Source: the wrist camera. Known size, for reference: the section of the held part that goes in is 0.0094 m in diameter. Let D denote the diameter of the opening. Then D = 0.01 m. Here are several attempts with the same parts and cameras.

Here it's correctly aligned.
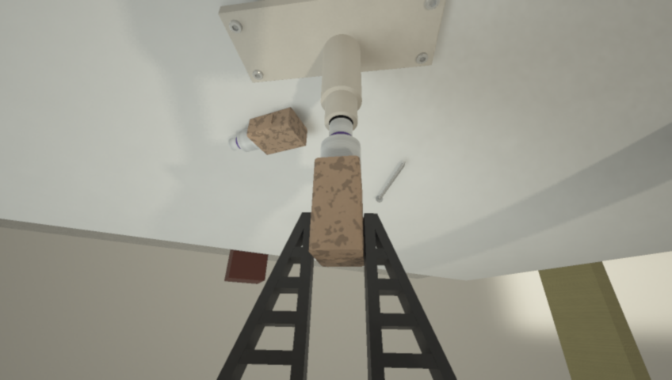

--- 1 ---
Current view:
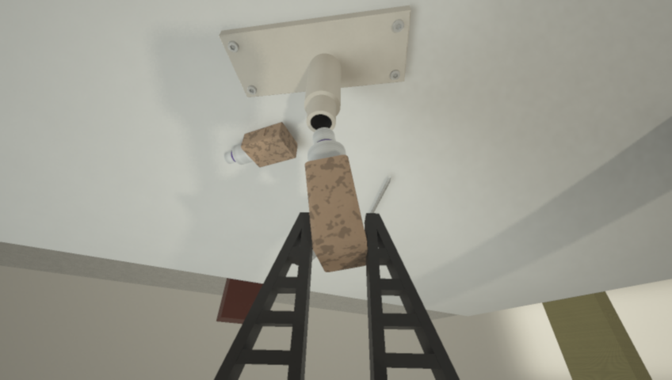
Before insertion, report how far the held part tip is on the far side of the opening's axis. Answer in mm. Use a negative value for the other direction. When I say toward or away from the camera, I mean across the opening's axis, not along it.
-3.8

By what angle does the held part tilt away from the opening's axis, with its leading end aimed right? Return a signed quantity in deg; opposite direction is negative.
-9.1
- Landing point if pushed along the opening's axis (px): x=324, y=116

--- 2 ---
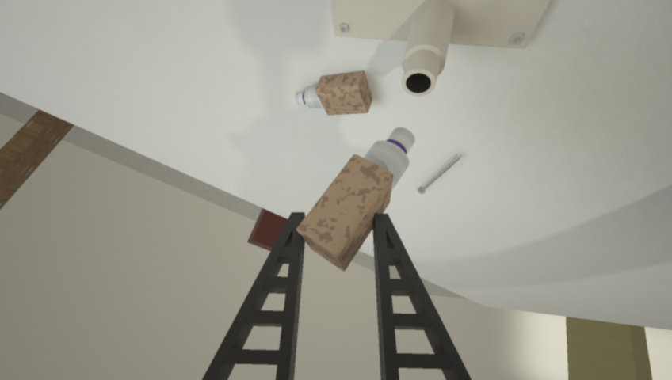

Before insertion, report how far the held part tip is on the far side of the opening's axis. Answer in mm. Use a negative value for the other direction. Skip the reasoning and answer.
4.1

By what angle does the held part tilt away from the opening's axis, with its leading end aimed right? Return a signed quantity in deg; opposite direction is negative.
18.0
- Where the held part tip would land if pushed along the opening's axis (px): x=415, y=91

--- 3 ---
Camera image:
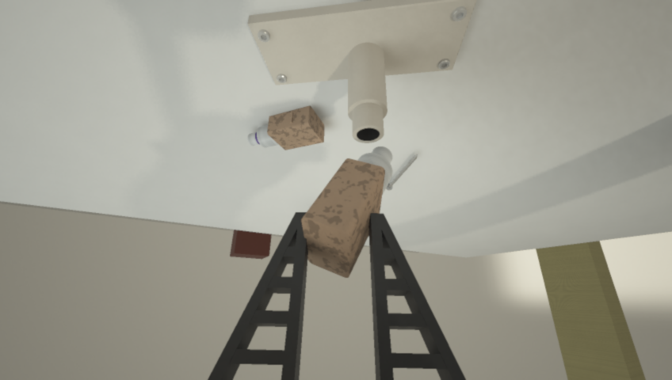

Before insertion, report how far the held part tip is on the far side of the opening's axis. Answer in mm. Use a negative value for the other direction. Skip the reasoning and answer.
5.0

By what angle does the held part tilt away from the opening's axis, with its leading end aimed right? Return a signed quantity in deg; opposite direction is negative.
20.4
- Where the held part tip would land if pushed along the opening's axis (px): x=381, y=140

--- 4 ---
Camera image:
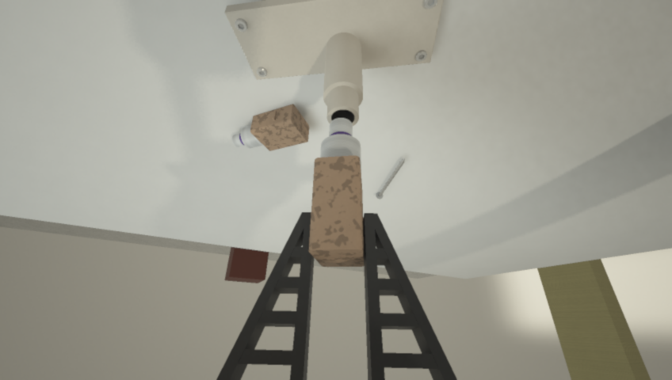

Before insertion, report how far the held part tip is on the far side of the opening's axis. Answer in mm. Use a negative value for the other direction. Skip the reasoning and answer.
-2.5

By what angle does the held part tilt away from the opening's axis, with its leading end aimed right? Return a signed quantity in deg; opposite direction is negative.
0.0
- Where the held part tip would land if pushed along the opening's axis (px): x=341, y=113

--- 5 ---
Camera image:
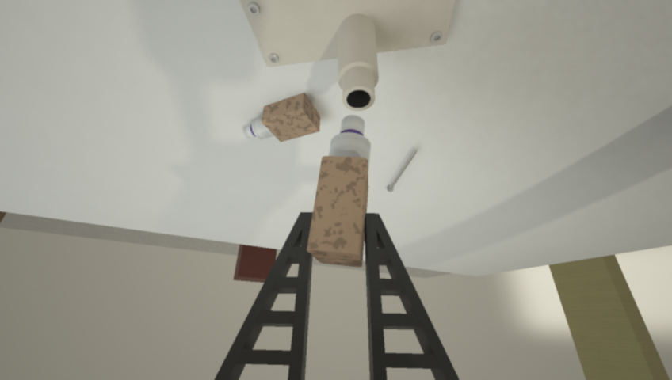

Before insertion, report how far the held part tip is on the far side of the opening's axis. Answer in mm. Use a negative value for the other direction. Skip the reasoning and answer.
0.4

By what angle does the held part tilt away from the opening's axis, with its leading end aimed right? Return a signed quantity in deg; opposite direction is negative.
6.1
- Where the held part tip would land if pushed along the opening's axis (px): x=352, y=100

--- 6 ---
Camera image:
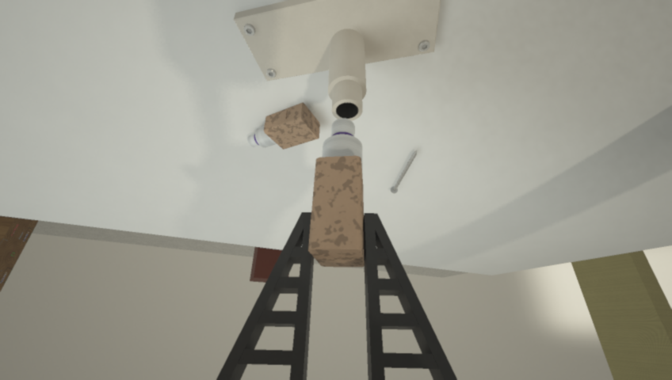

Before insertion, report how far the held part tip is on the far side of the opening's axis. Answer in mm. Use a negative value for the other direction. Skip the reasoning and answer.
-4.3

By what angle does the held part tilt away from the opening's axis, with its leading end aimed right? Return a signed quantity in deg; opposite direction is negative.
1.1
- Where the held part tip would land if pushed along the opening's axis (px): x=343, y=103

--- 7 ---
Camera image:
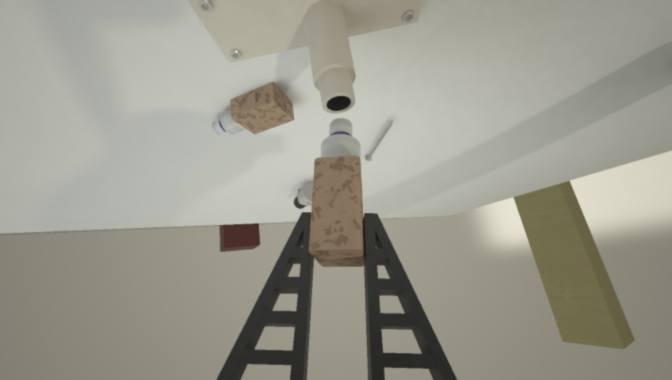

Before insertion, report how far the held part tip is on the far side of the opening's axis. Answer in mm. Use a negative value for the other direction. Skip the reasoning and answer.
3.4

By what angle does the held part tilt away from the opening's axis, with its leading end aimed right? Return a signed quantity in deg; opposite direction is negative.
8.1
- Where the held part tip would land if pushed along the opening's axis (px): x=338, y=108
